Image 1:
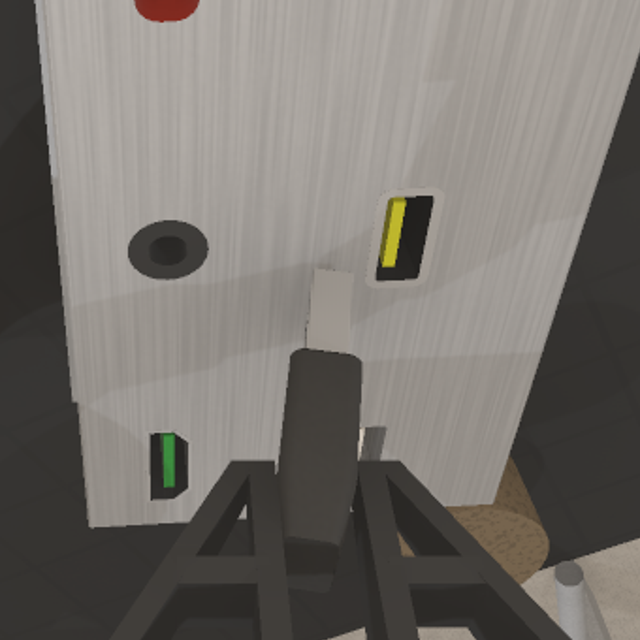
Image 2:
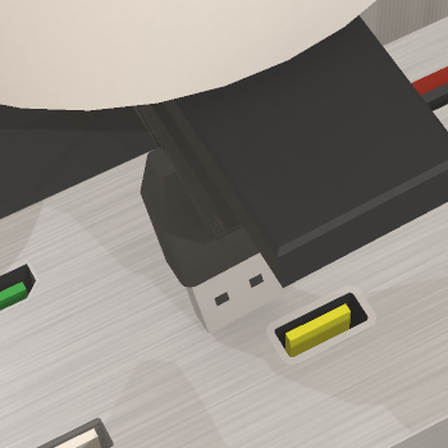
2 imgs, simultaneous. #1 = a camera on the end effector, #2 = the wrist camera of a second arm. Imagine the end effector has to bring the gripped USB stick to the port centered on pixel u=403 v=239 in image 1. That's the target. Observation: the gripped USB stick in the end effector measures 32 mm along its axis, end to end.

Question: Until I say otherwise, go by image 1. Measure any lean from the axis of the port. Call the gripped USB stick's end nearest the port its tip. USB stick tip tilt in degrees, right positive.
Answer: 14
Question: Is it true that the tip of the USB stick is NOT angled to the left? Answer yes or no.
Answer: yes
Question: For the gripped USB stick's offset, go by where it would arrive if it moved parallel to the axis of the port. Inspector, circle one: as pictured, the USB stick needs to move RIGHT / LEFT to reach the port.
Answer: Right
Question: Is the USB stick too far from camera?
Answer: Yes
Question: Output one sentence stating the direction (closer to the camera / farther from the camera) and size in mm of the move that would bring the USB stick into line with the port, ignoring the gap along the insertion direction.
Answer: Move it 5.7 mm closer to the camera.
